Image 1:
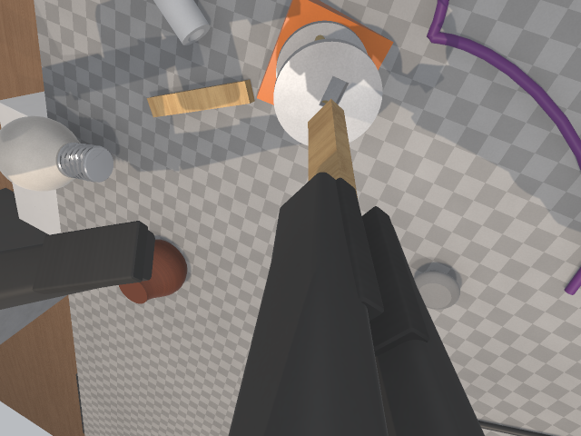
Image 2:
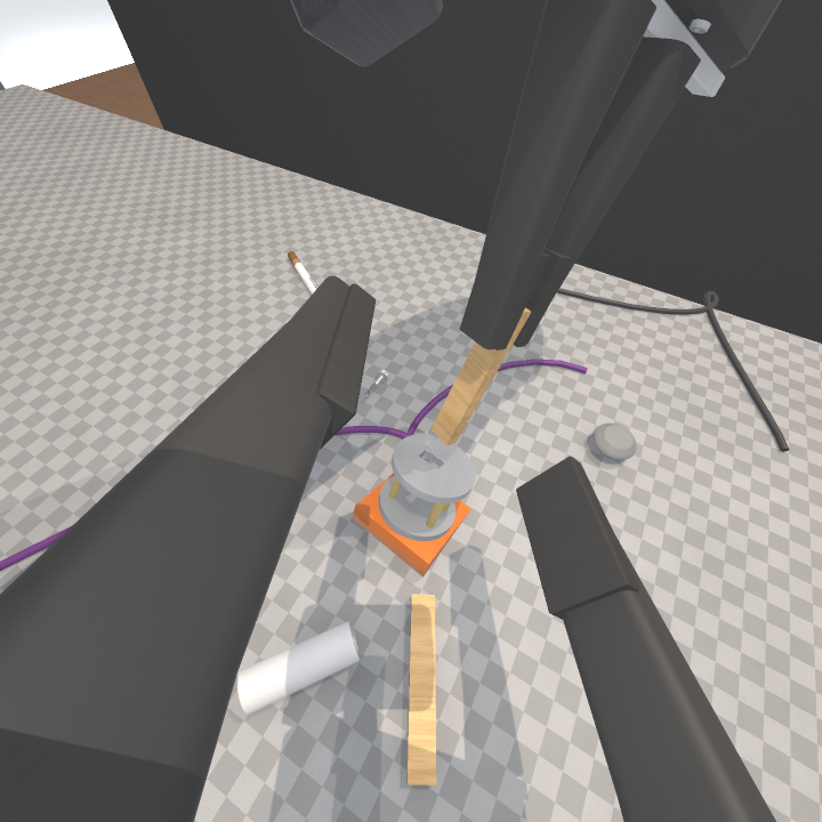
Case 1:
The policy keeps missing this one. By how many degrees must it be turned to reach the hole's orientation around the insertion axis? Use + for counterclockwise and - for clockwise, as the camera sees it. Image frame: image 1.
18°

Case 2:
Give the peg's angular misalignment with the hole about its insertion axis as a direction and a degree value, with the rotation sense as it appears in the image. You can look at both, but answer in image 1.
clockwise 18 deg

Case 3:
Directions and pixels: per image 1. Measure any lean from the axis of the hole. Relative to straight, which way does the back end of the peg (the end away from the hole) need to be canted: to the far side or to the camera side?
Camera side

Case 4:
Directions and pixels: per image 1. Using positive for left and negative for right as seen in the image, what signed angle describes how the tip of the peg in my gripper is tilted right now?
-3°

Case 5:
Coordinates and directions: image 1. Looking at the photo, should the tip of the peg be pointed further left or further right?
It should be pointed further left.

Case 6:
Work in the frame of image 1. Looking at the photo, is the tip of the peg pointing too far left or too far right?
It's pointing too far right.

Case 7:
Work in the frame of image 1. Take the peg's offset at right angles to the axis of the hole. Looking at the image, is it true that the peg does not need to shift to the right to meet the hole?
No

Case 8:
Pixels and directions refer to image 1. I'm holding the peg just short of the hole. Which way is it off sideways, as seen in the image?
Left.
